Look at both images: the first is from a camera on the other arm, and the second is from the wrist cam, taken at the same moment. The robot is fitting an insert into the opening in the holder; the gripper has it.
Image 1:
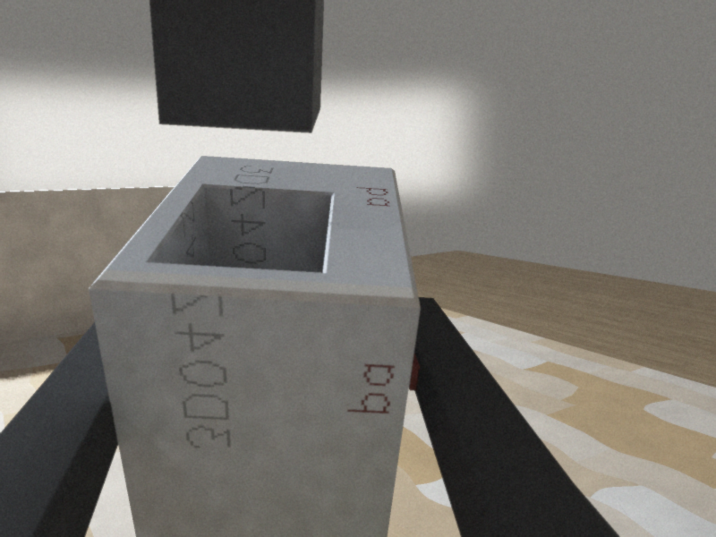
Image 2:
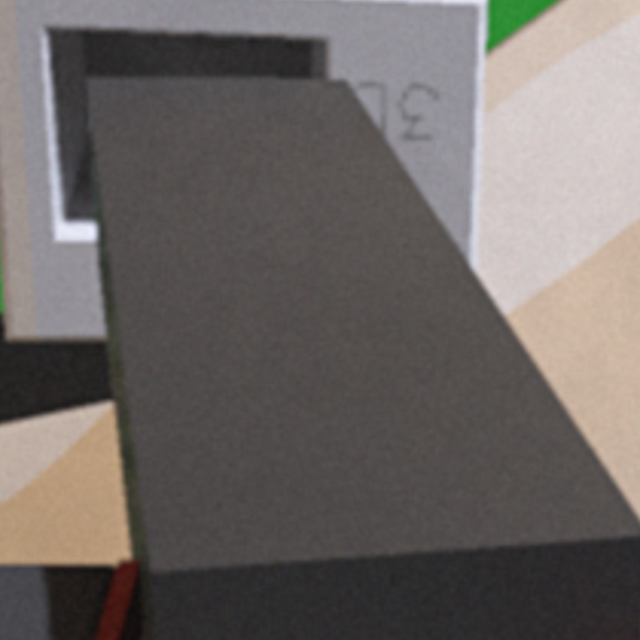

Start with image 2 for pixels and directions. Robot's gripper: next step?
Tilt the insert's back end 5.7 degrees left, pivoting on its tip. Move the insert 2.8 mm left. Then guide it straight in.
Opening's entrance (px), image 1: (255, 221)
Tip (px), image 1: (251, 115)
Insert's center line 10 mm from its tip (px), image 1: (250, 23)
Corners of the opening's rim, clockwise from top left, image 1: (204, 184), (331, 193), (322, 271), (150, 260)
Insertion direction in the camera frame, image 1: [-0.07, 0.88, 0.48]
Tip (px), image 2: (221, 171)
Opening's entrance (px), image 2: (191, 138)
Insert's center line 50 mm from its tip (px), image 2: (297, 392)
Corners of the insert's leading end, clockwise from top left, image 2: (85, 78), (345, 78), (347, 257), (97, 264)
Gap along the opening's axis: 12.5 mm
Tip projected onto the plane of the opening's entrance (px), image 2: (223, 133)
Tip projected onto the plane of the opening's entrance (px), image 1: (254, 212)
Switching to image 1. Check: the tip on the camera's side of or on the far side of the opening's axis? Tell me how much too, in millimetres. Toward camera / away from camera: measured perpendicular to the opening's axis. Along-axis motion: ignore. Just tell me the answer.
Far side, 2.8 mm
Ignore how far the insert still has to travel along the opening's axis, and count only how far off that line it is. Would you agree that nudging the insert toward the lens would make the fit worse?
No
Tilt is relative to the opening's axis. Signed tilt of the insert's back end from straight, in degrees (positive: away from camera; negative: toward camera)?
+5.7°
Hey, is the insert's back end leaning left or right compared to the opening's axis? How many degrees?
Right, 0.5 degrees
